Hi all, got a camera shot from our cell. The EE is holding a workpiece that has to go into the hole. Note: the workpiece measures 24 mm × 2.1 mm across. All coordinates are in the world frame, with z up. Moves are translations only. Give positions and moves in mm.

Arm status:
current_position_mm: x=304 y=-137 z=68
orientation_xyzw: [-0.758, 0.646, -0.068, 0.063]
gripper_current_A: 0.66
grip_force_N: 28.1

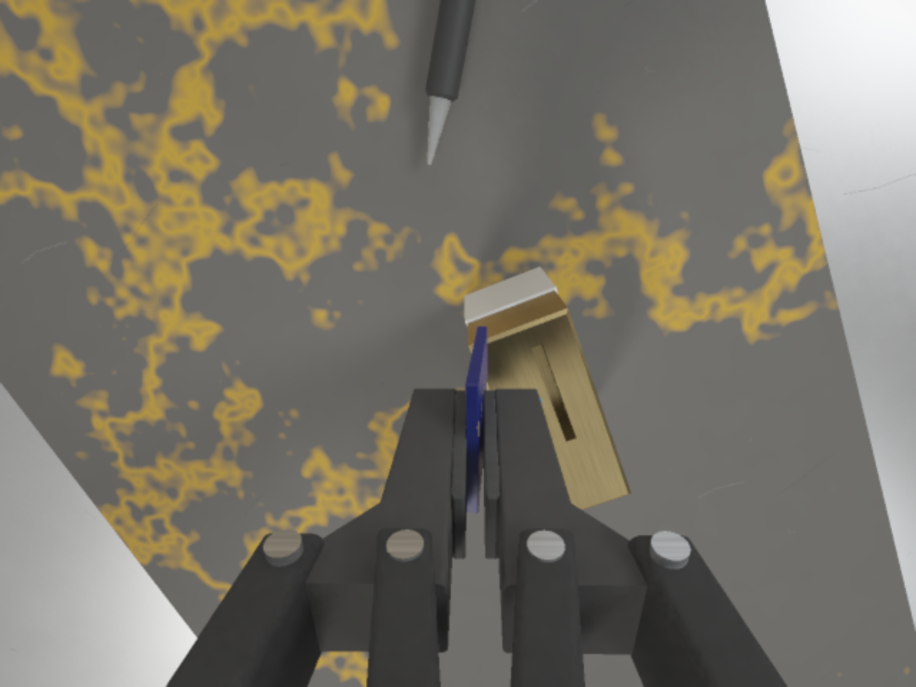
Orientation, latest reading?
[-0.758, 0.646, -0.068, 0.063]
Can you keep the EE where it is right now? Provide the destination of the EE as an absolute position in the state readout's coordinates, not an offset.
x=304 y=-137 z=68
